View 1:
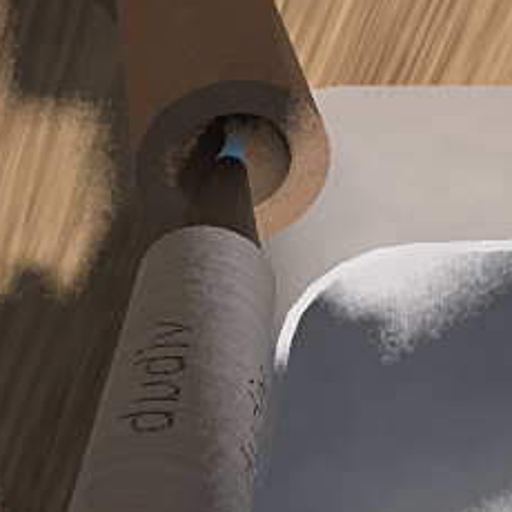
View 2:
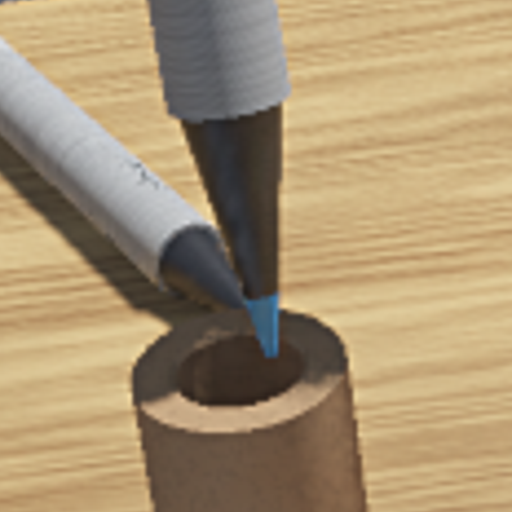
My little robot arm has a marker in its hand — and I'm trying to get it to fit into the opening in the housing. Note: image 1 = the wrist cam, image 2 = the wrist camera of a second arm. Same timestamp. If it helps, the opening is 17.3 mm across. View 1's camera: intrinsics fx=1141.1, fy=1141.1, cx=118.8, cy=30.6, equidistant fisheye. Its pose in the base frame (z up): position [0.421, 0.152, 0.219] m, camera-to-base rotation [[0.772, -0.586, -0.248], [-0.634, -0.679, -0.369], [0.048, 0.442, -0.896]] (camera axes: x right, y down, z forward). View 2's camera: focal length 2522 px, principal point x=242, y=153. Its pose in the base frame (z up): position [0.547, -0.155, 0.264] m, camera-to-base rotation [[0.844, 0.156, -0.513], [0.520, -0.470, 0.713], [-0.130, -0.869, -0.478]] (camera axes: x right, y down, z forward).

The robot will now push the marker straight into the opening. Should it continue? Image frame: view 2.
No. Tilt the marker's tail end 13° toward the viewer, pivoting on its leading end. Shift the marker 4.6 mm to the left and 1.3 mm toward the viewer. Then slide it straight in.
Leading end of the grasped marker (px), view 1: x=234, y=140
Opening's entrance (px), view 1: x=233, y=166
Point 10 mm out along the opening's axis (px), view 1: x=243, y=205
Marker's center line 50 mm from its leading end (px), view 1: x=190, y=366
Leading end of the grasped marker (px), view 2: x=271, y=354
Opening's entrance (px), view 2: x=238, y=367
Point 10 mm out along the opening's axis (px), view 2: x=228, y=303
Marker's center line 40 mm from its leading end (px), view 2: x=222, y=63
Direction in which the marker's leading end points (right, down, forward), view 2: [0.16, 0.95, 0.26]
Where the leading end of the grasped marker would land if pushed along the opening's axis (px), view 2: x=272, y=357
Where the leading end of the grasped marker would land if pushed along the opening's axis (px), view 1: x=234, y=138

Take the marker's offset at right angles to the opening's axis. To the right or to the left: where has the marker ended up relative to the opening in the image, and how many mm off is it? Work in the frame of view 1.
To the right, 1.1 mm

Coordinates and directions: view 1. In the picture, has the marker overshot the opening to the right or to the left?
It has overshot to the right.
